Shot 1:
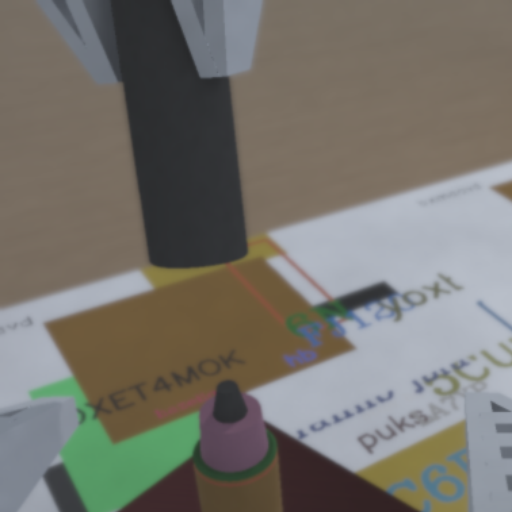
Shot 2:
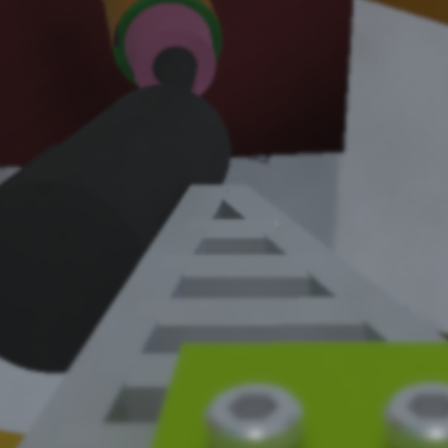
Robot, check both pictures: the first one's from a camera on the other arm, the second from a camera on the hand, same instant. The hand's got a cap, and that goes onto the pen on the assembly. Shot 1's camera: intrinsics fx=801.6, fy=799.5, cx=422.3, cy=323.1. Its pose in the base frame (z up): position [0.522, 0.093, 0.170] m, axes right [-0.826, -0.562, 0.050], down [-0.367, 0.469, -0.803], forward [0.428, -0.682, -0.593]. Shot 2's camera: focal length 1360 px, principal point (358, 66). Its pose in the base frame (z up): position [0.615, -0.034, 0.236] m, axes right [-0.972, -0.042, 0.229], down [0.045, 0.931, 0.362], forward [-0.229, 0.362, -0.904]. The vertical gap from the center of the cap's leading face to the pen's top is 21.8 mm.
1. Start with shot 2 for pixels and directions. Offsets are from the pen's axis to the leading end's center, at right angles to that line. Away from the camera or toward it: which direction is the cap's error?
Toward the camera.

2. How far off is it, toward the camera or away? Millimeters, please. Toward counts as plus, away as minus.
+2.3 mm
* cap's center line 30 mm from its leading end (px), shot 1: (172, 42)
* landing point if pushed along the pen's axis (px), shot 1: (215, 372)
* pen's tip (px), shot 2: (180, 83)
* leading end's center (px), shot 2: (163, 150)
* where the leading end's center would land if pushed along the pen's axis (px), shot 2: (145, 74)

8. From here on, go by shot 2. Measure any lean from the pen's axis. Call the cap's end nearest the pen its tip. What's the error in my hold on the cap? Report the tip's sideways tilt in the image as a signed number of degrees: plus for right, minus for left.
12°

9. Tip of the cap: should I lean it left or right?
Left.
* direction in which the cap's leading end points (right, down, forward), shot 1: [0.05, 0.96, 0.28]
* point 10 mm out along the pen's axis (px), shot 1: (220, 336)
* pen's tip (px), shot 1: (227, 386)
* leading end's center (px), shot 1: (199, 258)

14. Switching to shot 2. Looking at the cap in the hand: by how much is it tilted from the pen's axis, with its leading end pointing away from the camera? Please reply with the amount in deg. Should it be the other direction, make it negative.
17

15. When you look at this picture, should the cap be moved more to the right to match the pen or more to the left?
right
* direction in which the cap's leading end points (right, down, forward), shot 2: [0.04, -0.14, 0.99]
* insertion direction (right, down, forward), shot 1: [-0.05, 0.80, 0.59]
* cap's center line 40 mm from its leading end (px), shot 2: (70, 255)
